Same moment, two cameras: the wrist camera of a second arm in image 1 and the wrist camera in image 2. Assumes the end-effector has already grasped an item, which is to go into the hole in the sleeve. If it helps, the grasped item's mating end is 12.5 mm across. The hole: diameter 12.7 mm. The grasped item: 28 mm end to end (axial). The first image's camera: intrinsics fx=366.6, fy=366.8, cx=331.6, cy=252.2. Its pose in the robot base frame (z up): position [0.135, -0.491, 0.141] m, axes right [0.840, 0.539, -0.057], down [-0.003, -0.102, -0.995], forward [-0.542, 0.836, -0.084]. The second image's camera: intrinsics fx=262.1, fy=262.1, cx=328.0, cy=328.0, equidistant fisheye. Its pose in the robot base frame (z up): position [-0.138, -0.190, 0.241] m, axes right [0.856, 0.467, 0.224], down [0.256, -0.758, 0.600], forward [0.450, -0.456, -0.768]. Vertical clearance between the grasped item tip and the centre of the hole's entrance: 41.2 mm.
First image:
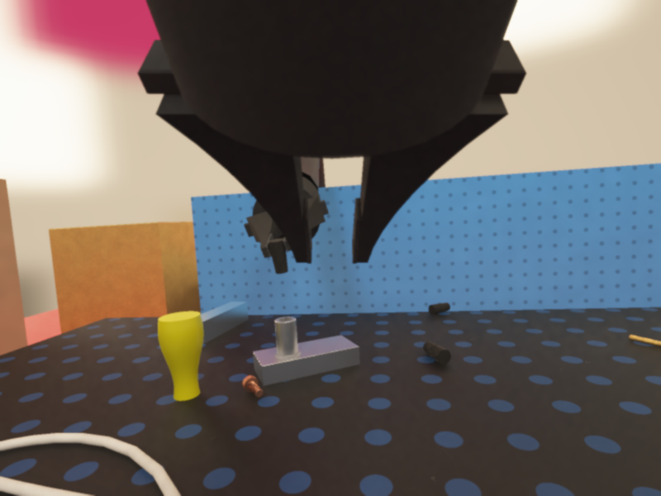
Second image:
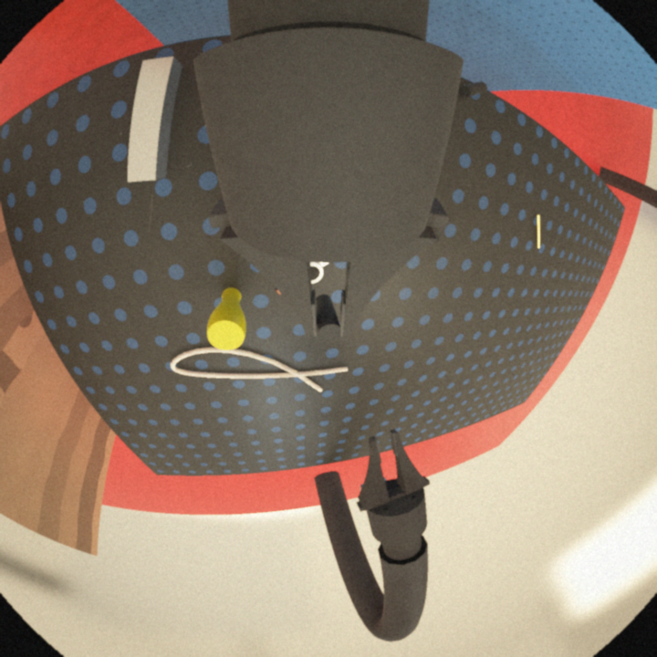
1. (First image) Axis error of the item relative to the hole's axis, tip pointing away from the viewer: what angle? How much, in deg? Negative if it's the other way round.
8
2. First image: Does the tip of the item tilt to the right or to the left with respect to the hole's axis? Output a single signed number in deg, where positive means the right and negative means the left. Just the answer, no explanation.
6
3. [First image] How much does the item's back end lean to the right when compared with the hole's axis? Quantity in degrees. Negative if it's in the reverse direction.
-6
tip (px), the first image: (281, 272)
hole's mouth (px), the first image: (285, 319)
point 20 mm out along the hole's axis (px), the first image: (283, 296)
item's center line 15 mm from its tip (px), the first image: (279, 255)
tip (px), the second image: (323, 300)
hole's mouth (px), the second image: (312, 273)
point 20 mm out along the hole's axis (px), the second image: (316, 285)
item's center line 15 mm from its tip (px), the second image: (326, 316)
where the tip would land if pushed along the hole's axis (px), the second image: (312, 273)
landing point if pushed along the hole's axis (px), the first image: (285, 319)
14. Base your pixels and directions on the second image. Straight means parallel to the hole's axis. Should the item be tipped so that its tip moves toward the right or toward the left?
Its tip should move toward the left.
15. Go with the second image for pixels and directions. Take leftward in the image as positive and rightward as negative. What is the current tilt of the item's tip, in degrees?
-6°
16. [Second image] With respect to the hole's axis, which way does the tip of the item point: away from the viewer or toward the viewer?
toward
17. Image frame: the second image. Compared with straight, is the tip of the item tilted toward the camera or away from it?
The tip is tilted 7° toward the camera.
